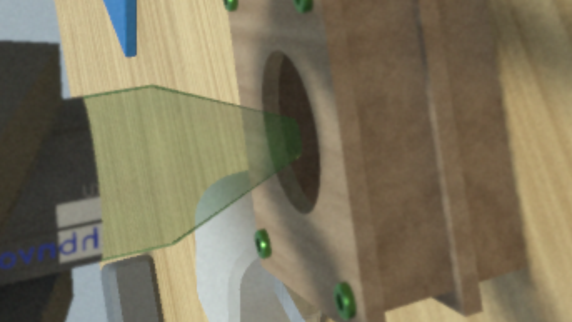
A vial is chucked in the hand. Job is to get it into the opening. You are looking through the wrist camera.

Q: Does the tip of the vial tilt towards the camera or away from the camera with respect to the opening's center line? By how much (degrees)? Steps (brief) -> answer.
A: Tip at (295, 137)
30 mm back along its center line: (104, 174)
If it were straight, that would be at (105, 180)
The difference has a component of 1.1 px away from the camera
At about 0.99 px/mm, that's 1.1 / 0.99 = 1.1 mm
Its back end leans asin(1.1 / 30) = 2° that way, so its tip points towards the camera
Answer: 2° towards
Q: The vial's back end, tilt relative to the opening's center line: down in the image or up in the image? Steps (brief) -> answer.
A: Tip at (295, 137)
30 mm back along its center line: (104, 174)
If it were straight, that would be at (105, 180)
The difference has a component of 6.2 px up in the image
At about 6.99 px/mm, that's 6.2 / 6.99 = 0.9 mm
Its back end leans asin(0.9 / 30) = 2° that way, so its tip points down in the image
Answer: Up
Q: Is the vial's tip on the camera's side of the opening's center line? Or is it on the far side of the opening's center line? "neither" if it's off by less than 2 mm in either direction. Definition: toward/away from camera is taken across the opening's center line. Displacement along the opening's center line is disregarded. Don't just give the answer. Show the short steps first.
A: Tip at (295, 137), opening at (289, 131)
Gap along the axis ≈ 1.3 mm
Pushed straight in, it lands at (303, 135)
Its miss has a component of 12.8 px towards the camera
Scale that way ≈ 1.95 px/mm
Offset = 12.8 / 1.95 = 6.6 mm
Answer: Camera's side
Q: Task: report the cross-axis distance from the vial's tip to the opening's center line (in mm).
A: 6.7
